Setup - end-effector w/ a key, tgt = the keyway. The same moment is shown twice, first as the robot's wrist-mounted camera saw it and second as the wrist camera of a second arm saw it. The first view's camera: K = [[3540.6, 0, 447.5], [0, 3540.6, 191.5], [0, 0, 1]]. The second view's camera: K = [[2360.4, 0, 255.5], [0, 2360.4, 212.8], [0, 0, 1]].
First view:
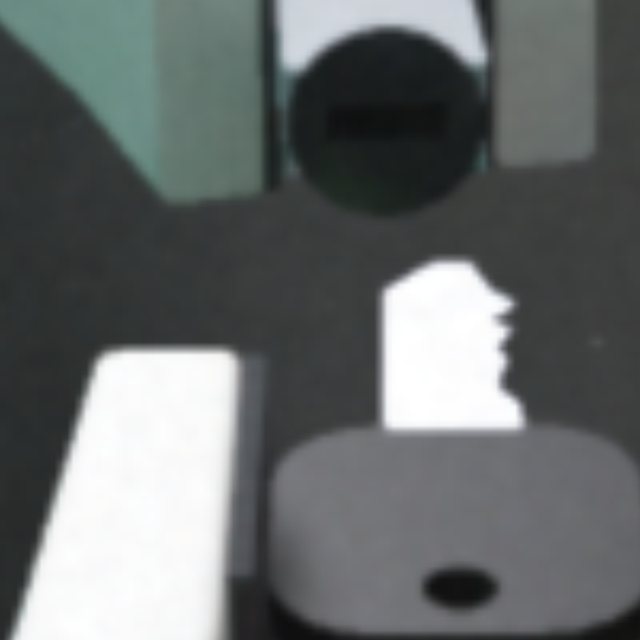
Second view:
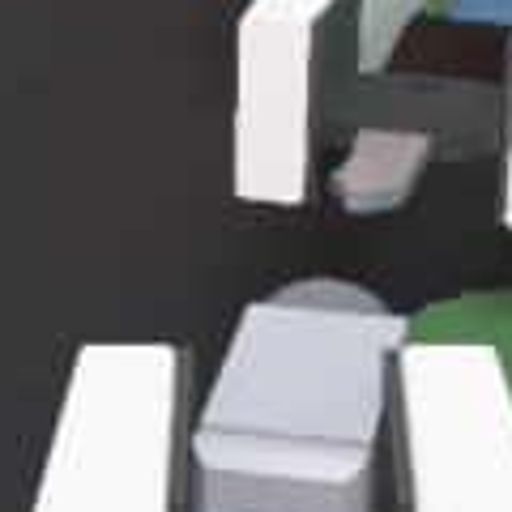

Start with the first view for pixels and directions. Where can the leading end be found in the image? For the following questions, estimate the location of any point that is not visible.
[450, 281]
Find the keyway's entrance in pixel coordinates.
[386, 122]
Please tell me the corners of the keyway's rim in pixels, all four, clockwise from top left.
[326, 106], [446, 103], [446, 137], [327, 141]
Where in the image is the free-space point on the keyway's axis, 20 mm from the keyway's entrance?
[404, 230]
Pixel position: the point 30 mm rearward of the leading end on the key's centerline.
[459, 562]
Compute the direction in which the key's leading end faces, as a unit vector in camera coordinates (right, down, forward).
[-0.01, -0.47, 0.88]
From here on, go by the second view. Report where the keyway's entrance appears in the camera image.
[328, 349]
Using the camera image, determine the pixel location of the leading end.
[356, 201]
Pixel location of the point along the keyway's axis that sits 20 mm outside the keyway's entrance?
[365, 243]
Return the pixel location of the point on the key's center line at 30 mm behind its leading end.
[416, 111]
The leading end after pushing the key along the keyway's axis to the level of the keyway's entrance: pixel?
[303, 347]
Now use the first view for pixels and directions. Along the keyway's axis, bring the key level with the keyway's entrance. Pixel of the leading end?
[419, 121]
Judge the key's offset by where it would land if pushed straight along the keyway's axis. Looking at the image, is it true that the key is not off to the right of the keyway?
No
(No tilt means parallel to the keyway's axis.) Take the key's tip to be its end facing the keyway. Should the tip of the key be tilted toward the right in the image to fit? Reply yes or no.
no
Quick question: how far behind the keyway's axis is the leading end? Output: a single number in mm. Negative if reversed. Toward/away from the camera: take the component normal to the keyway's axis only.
0.4
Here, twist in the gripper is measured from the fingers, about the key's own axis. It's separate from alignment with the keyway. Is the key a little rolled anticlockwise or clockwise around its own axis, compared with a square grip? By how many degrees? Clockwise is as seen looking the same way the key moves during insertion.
0.0°
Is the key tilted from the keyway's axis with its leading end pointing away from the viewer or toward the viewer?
Toward
